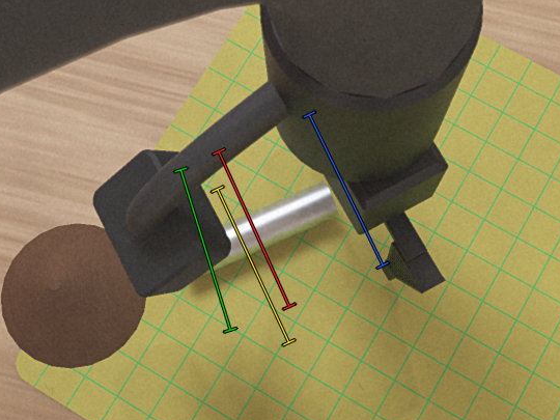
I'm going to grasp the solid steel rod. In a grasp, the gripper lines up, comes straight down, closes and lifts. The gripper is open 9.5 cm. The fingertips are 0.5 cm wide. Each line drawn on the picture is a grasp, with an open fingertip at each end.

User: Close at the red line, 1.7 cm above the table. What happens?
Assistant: It slips out of the fingers as they lift.
